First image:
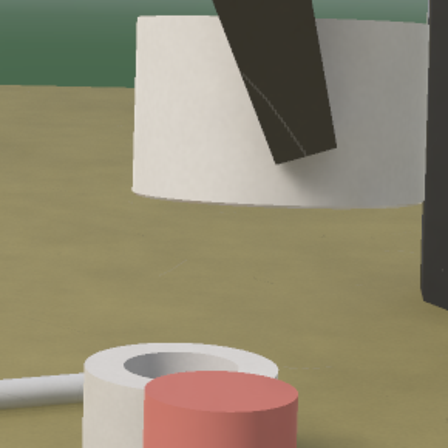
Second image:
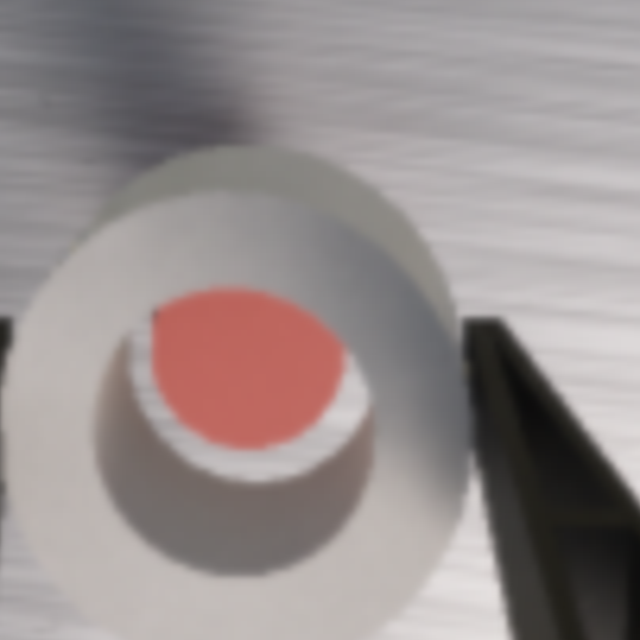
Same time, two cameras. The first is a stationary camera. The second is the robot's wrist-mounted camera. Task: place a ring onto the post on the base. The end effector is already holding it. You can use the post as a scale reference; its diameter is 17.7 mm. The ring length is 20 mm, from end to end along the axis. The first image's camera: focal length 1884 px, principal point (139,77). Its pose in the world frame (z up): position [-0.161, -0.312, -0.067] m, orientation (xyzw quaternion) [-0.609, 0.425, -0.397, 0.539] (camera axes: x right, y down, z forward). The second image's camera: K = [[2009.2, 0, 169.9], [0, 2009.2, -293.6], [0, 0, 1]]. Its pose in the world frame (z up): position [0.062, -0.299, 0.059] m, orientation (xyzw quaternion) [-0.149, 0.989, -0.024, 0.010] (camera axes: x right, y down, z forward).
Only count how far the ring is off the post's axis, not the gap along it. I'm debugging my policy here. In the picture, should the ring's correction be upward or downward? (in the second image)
Downward
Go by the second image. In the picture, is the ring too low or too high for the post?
It's too high in the picture.
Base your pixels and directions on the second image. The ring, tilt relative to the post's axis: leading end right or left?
Right
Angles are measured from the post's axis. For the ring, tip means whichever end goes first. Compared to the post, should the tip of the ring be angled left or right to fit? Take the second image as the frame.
Left.
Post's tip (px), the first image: (221,390)
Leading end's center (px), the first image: (277,197)
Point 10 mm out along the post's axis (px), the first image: (223,305)
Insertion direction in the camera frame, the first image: [-0.03, 0.99, 0.10]
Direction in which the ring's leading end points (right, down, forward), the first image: [-0.03, 1.00, 0.01]
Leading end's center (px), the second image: (252,354)
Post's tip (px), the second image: (248,350)
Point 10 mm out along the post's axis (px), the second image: (251,382)
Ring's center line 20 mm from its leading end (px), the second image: (232,432)
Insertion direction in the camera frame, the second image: [0.01, 0.05, 1.00]
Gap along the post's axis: 22.6 mm
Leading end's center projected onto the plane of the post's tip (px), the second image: (245,286)
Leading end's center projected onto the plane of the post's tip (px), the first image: (271,391)
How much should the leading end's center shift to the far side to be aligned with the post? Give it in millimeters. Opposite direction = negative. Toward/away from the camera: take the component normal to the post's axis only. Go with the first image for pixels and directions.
-0.5
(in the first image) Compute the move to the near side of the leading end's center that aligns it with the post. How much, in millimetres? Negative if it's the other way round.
+0.5
